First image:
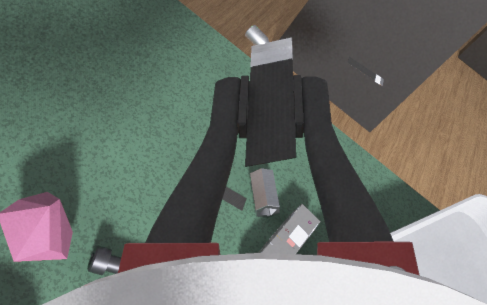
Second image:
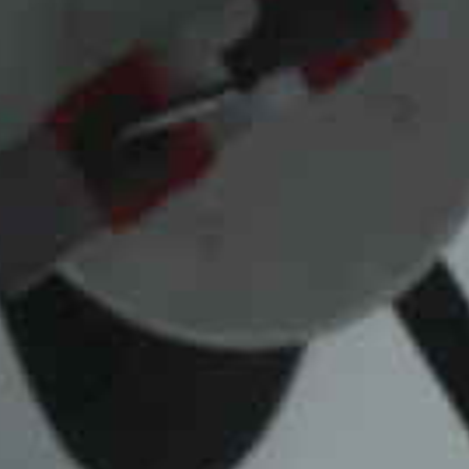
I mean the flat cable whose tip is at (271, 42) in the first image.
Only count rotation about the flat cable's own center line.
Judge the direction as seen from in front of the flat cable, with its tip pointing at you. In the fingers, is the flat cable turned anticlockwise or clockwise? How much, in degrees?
Clockwise, 14°

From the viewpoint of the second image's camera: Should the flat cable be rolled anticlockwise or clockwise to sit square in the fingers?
Anticlockwise

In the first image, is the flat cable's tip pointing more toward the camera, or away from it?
Away

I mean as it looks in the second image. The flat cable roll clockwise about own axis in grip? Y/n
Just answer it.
Yes

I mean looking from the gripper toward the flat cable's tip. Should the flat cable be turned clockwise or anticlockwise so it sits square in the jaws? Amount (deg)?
Clockwise, 14°
